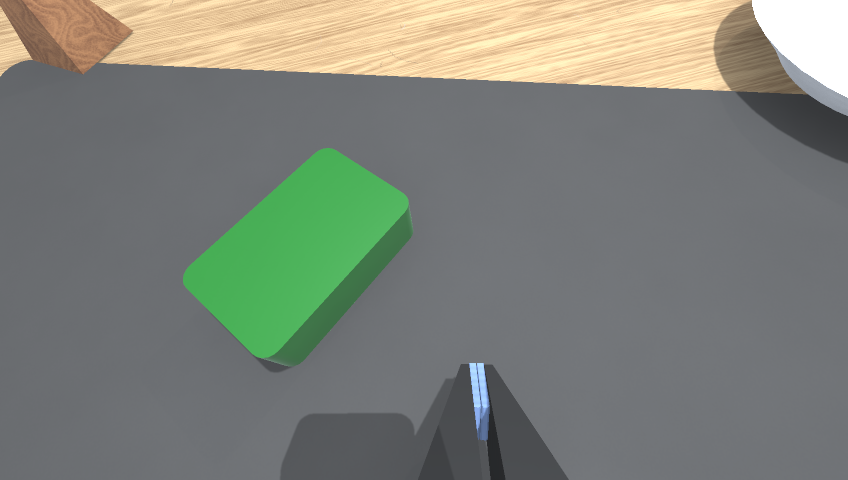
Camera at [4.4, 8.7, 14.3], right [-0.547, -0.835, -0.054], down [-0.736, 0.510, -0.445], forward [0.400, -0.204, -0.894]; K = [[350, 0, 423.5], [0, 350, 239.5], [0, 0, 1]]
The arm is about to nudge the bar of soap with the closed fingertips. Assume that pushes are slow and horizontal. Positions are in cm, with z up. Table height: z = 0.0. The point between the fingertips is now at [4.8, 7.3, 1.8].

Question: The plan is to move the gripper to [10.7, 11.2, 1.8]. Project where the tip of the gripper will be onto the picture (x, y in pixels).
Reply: [297, 298]

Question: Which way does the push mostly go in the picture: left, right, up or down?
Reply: left

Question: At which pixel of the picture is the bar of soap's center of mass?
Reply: [310, 250]

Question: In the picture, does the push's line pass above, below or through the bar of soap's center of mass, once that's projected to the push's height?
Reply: Below it

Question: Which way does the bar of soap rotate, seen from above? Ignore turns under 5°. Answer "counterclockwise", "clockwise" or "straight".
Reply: clockwise
